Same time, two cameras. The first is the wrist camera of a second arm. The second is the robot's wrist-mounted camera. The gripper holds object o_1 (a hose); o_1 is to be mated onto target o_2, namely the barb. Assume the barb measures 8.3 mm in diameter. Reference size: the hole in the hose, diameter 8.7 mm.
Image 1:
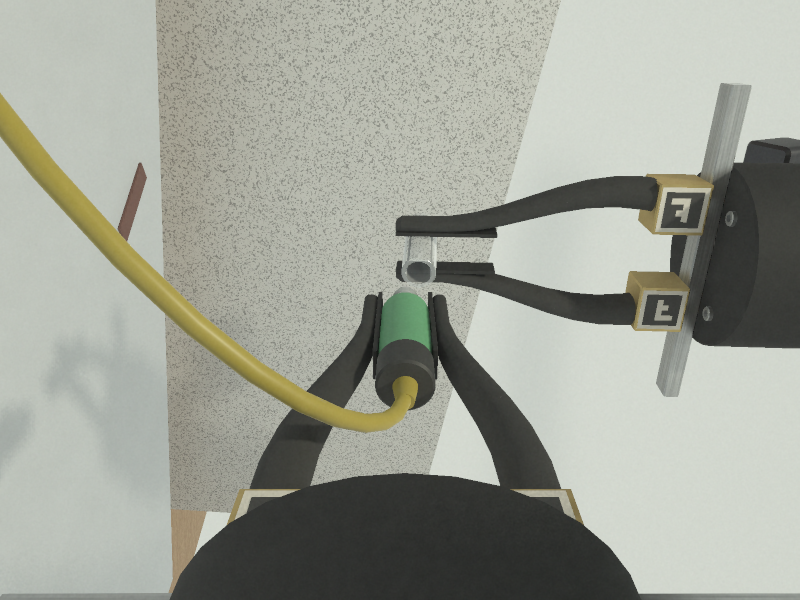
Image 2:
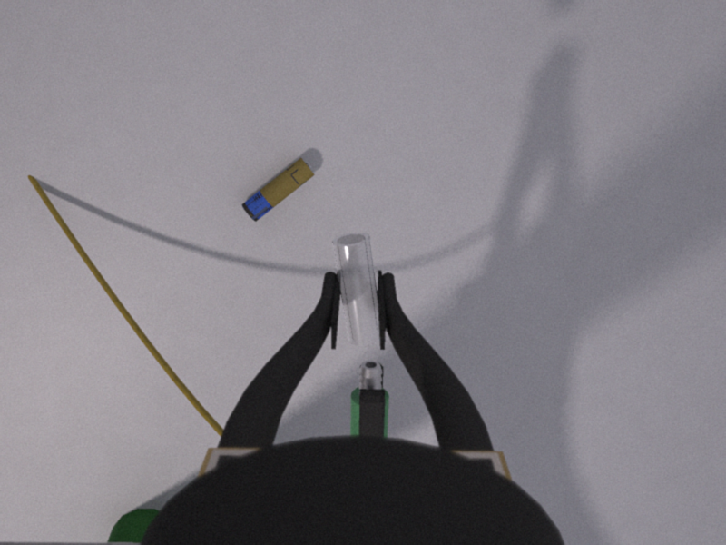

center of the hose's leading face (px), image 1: [418, 273]
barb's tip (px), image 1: [405, 295]
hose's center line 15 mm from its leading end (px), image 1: [420, 251]
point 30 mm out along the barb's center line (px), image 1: [405, 261]
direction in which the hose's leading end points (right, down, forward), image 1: [-0.06, 0.54, -0.84]
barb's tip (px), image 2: [370, 364]
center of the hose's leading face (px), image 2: [365, 336]
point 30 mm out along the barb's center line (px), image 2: [373, 286]
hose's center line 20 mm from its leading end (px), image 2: [357, 283]
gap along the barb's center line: 13.5 mm
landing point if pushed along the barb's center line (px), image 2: [364, 371]
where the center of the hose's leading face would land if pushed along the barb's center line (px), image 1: [419, 289]

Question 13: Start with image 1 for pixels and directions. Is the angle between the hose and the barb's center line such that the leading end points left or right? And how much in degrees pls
3 degrees left

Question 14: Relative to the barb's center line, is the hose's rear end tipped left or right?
right

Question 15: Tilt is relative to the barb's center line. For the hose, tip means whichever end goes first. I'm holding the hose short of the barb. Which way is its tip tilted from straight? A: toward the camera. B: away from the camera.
B

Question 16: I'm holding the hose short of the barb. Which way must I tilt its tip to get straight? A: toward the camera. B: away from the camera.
A

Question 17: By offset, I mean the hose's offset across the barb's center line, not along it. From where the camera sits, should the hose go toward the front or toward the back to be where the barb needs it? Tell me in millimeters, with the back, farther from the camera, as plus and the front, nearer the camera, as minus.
+2.0 mm

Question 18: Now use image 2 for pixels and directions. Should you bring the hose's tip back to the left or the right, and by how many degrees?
The left, 8°

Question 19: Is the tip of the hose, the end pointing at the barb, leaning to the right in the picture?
Yes
